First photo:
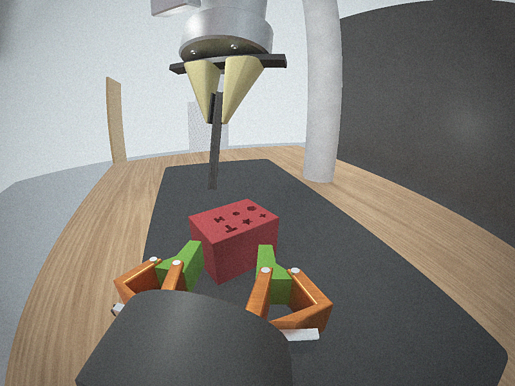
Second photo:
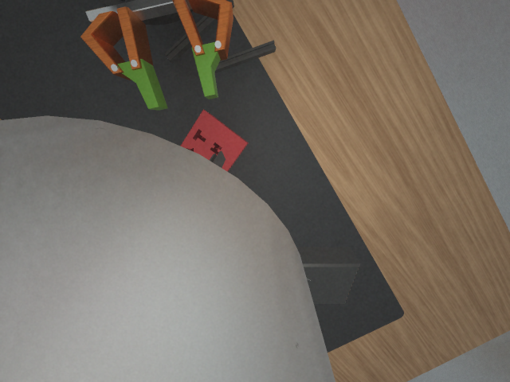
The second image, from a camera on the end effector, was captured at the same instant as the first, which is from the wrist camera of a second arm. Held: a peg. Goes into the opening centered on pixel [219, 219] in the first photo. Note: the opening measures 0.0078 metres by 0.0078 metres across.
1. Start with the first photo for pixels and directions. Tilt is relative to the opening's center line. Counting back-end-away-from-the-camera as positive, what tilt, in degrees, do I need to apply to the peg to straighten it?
-11.4 degrees
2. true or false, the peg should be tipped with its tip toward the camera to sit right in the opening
false
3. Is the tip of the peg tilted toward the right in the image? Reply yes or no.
no
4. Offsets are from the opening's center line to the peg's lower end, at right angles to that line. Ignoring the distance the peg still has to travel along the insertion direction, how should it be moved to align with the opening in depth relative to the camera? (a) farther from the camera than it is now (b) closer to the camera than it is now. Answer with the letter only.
b
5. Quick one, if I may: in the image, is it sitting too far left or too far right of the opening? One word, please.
left
